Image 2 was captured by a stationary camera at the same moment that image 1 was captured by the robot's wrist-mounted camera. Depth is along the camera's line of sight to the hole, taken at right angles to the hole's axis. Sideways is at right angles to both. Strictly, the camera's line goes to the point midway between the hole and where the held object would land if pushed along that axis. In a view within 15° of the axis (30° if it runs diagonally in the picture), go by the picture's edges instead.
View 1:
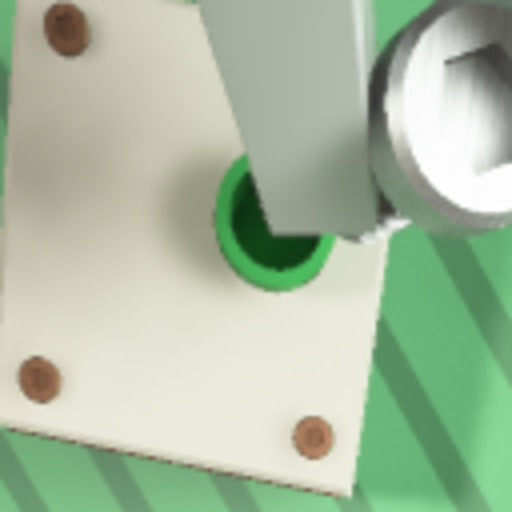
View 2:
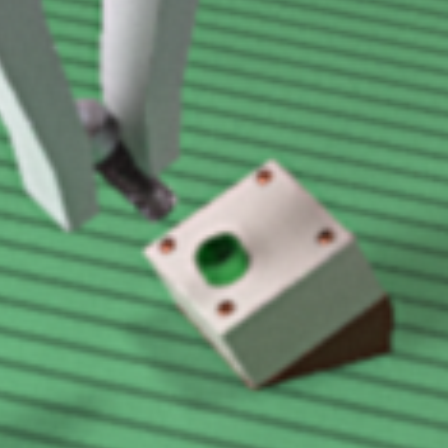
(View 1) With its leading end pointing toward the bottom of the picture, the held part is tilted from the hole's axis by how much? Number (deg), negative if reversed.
0

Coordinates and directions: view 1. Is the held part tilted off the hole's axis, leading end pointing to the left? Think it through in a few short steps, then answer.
Leading end at [354, 185]
30 mm back along its center line: [458, 126]
If it were straight, that would be at [386, 124]
The difference has a component of 72.8 px to the right
At about 12.44 px/mm, that's 72.8 / 12.44 = 5.9 mm
Its tail end leans asin(5.9 / 30) = 11° that way, so its leading end points to the left
Final answer: Yes

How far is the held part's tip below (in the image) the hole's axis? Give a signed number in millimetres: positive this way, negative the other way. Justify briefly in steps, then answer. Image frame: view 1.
Leading end at [354, 185], hole at [277, 216]
Gap along the axis ≈ 23.0 mm
Pushed straight in, it lands at [336, 219]
Its miss has a component of 1.2 px toward the bottom of the picture
Scale that way ≈ 10.64 px/mm
Offset = 1.2 / 10.64 = 0.1 mm
Final answer: 0.1
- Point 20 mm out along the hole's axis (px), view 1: [285, 187]
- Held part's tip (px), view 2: [160, 206]
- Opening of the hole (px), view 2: [216, 251]
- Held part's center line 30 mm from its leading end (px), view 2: [90, 138]
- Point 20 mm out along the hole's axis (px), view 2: [184, 197]
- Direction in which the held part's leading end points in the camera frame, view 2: [0.42, 0.45, 0.78]
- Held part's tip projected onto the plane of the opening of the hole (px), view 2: [198, 267]
